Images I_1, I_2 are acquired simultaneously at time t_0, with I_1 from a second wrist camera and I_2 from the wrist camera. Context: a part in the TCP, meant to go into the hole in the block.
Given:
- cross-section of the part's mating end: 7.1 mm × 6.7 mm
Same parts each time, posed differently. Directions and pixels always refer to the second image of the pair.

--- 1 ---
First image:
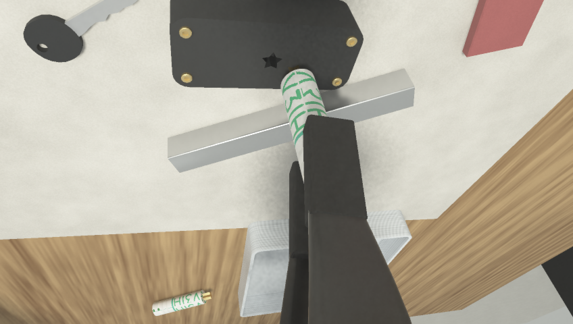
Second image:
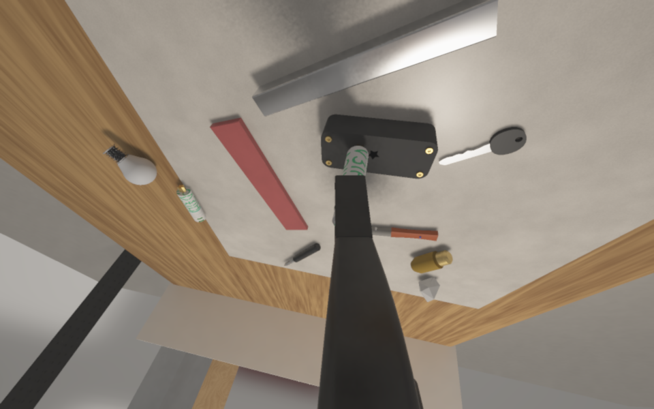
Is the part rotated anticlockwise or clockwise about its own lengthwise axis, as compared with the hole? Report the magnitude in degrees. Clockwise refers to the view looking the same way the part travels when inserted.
18° clockwise

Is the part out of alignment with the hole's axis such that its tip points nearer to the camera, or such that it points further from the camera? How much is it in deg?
0°
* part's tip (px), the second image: (358, 147)
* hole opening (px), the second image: (373, 154)
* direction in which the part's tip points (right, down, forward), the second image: [0.20, -0.77, 0.61]
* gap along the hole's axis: 0.0002 m

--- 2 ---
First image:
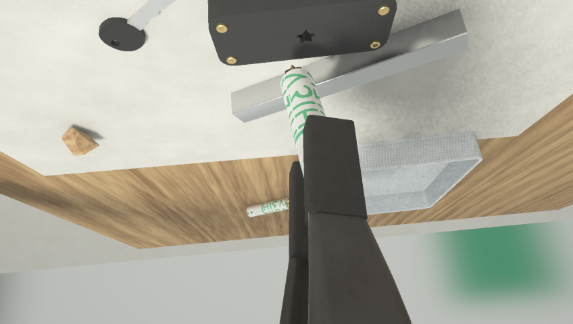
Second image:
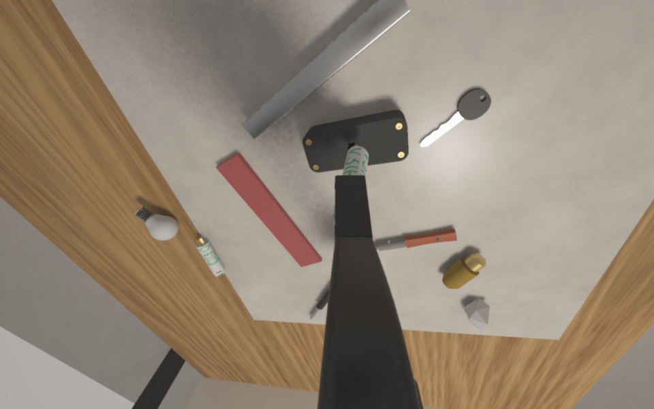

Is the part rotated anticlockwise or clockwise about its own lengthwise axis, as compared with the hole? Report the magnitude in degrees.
6° anticlockwise

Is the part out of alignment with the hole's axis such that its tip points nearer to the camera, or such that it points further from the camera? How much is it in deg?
16° nearer
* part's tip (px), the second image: (359, 148)
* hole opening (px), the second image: (351, 146)
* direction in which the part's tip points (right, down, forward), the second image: [0.21, -0.77, 0.61]
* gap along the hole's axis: 0.0138 m

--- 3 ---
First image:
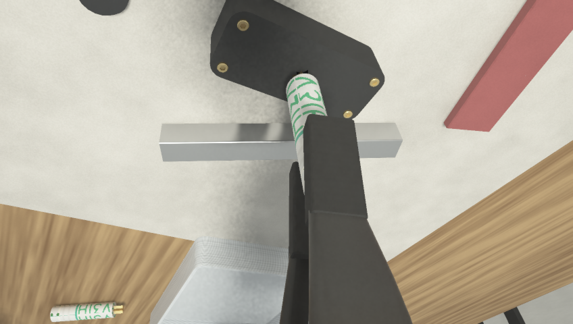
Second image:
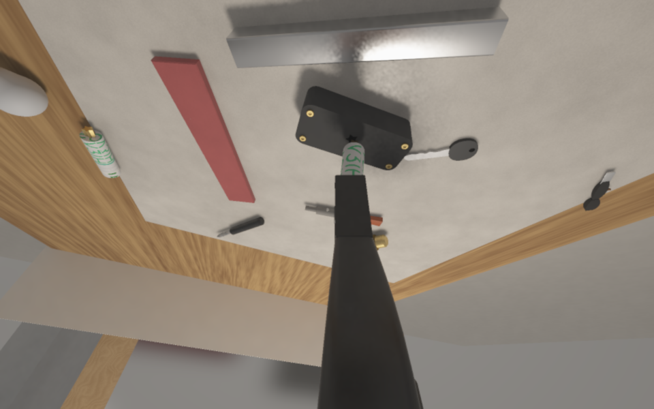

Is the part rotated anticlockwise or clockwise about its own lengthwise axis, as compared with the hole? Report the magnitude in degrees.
19° anticlockwise

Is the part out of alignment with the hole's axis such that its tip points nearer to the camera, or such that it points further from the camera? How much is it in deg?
0°
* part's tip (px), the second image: (354, 143)
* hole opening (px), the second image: (351, 139)
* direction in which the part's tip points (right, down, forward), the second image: [0.12, -0.82, 0.56]
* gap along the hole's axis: 0.0022 m

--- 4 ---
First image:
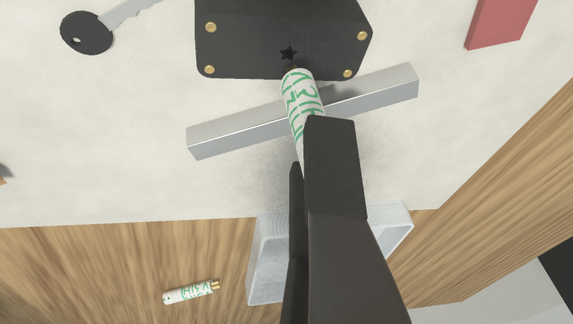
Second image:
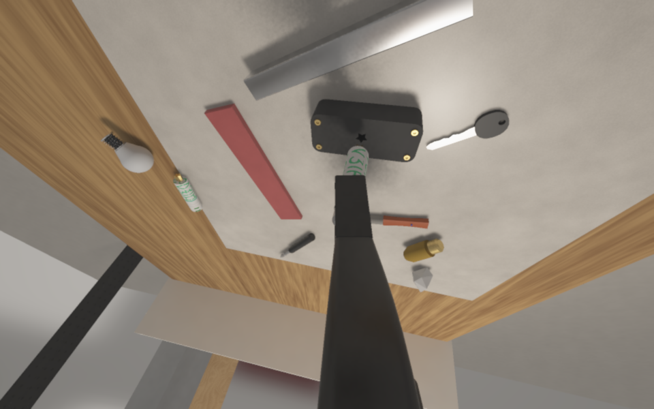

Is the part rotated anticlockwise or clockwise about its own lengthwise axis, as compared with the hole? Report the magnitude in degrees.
0°

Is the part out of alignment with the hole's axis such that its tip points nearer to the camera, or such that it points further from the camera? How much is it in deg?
0°
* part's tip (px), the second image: (359, 148)
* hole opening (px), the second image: (361, 137)
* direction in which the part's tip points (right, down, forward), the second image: [0.21, -0.77, 0.61]
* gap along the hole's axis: 0.0114 m

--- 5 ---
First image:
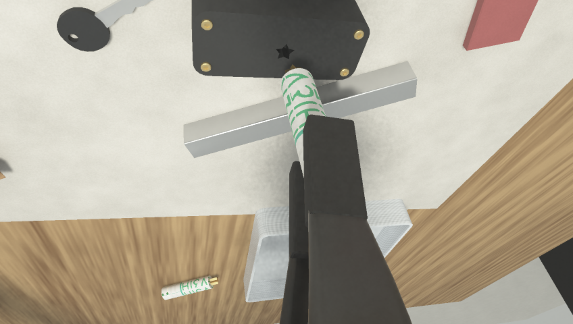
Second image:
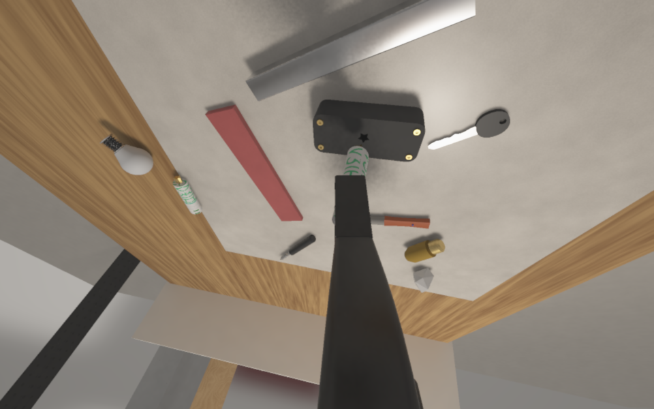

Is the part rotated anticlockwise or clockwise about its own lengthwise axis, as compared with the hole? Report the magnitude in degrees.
17° anticlockwise

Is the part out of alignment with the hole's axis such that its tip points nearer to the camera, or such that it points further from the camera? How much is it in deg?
1° nearer
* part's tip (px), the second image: (359, 148)
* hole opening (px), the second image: (363, 137)
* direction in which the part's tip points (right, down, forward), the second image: [0.21, -0.77, 0.61]
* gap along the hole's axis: 0.0121 m
